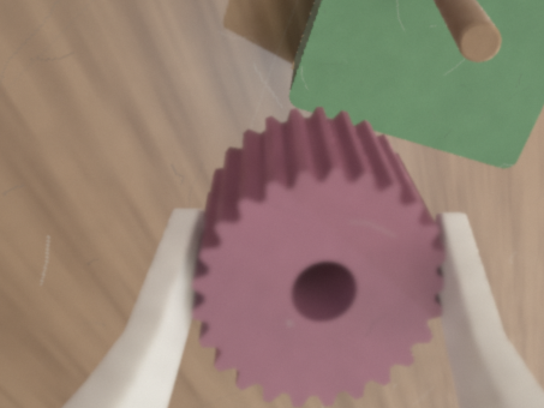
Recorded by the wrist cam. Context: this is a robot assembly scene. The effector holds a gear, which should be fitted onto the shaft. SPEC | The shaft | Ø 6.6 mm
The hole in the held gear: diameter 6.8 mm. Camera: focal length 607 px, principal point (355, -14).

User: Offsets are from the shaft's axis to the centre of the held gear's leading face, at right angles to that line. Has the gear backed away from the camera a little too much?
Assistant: Yes

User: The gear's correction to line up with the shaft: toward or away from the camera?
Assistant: Toward

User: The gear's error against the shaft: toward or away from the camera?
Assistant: Away

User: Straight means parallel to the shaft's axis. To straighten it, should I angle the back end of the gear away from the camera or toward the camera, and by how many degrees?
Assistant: Away from the camera, 6.3 degrees

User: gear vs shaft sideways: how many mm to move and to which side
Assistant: 27.9 mm, right

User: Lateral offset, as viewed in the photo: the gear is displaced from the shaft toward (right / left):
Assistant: Left

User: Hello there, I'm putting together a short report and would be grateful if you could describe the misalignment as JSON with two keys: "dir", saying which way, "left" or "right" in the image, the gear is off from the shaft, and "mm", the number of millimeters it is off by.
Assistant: {"dir": "left", "mm": 27.9}

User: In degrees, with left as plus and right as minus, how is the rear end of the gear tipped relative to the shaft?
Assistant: -8.4°

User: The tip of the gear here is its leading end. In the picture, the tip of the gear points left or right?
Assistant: left

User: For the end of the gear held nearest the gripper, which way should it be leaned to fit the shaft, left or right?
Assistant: left
